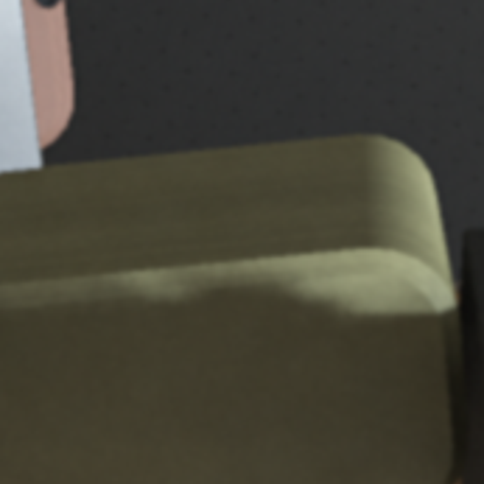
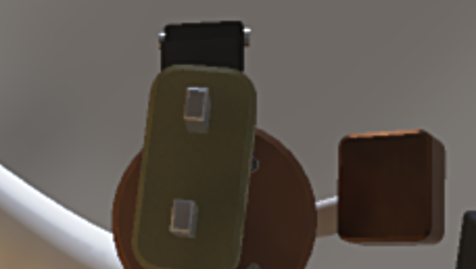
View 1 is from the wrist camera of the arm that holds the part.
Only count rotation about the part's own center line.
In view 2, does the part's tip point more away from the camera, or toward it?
toward

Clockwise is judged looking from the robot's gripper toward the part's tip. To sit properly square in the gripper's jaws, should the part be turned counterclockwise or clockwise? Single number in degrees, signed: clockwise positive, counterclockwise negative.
+8

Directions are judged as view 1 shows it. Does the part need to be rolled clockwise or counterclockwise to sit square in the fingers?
clockwise

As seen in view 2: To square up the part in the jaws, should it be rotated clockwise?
no
